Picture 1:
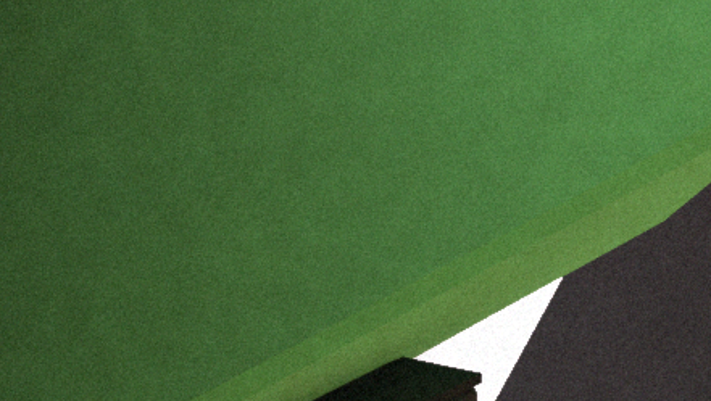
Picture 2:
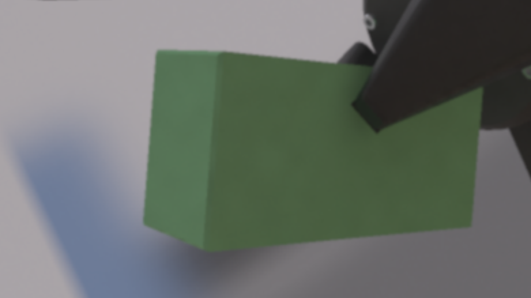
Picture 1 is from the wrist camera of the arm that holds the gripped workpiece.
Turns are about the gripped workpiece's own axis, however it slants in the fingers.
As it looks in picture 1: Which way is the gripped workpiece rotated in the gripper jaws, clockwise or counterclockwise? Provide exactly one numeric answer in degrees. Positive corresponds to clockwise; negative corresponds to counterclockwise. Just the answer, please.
-28

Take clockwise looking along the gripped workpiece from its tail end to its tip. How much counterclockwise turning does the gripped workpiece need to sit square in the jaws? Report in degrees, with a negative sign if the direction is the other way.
-28

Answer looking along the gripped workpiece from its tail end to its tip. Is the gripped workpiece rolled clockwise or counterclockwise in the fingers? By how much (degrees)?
28 degrees counterclockwise
